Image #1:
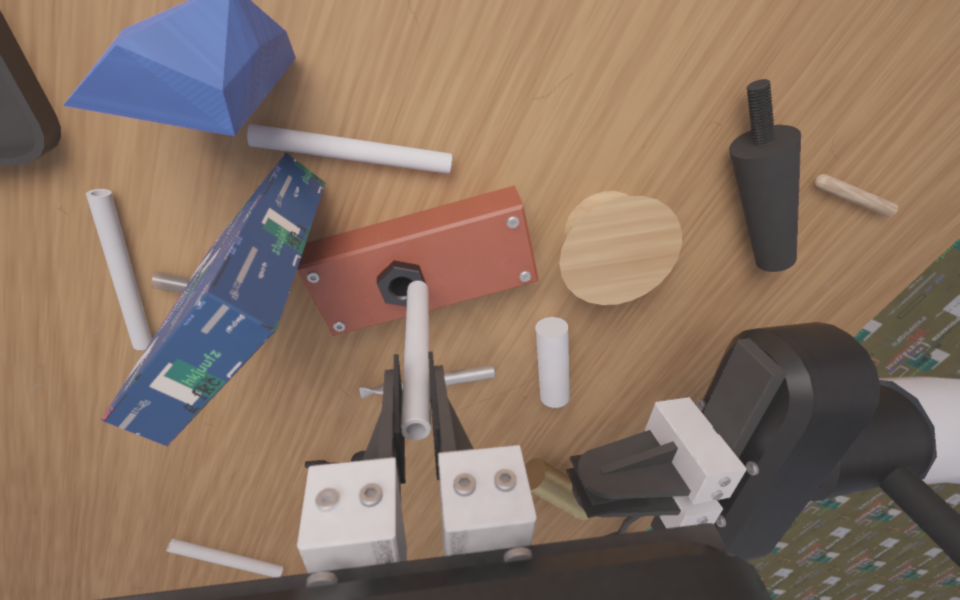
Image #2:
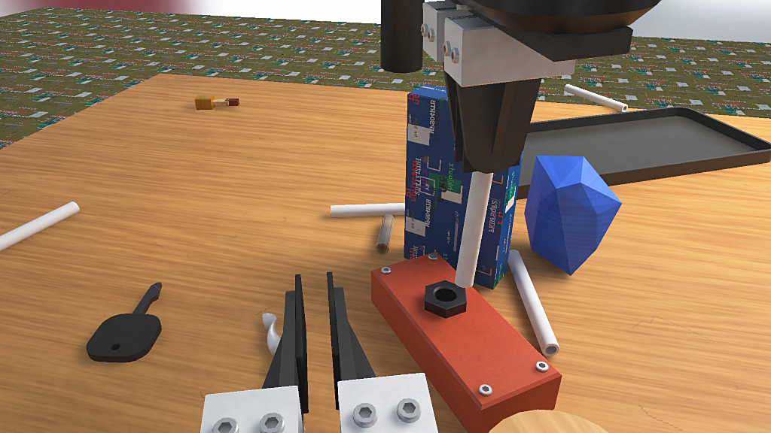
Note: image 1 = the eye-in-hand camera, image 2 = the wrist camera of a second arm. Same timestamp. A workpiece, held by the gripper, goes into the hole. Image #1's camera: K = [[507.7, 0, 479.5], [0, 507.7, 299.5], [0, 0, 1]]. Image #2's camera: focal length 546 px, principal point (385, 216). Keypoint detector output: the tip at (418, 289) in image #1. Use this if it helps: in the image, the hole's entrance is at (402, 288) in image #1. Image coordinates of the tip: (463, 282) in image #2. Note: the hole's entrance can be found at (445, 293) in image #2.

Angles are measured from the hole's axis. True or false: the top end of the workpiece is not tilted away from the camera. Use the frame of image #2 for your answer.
False
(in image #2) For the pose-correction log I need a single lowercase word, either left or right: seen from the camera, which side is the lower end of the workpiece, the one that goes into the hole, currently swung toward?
left
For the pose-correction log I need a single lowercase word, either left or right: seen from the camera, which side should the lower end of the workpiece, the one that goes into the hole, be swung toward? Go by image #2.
right
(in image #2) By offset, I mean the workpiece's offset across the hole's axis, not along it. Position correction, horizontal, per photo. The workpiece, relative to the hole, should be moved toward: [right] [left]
Left
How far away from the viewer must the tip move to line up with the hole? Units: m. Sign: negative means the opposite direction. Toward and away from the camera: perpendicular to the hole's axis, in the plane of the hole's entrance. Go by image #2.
0.0041
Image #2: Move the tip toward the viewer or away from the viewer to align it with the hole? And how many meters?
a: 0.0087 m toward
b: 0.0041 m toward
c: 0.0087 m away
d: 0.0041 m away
d
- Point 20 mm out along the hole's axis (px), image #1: (401, 318)
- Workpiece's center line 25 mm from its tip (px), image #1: (417, 326)
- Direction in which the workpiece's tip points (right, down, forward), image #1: [-0.10, -0.51, 0.86]
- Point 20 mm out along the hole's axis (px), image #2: (448, 255)
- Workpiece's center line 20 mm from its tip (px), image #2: (470, 241)
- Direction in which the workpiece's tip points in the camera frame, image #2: [-0.07, 0.88, 0.47]
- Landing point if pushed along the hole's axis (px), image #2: (462, 301)
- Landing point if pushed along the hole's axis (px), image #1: (417, 275)
